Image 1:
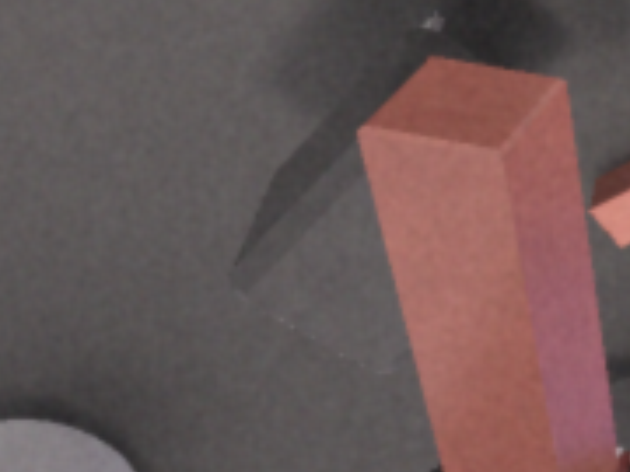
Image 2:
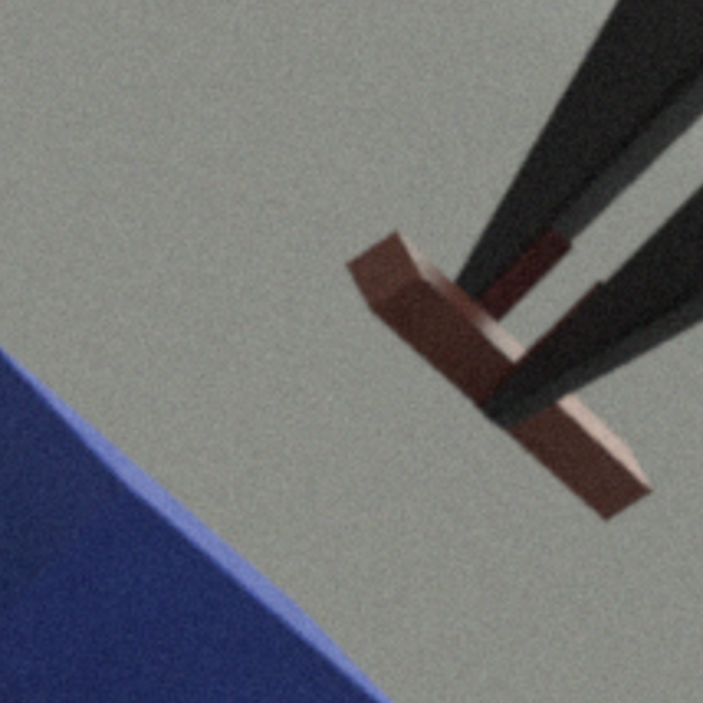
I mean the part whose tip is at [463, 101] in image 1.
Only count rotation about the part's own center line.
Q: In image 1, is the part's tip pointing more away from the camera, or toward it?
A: Toward

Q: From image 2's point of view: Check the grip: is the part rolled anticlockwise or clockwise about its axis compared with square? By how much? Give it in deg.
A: Clockwise, 12°

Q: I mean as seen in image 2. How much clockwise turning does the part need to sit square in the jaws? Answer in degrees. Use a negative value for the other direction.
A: -12
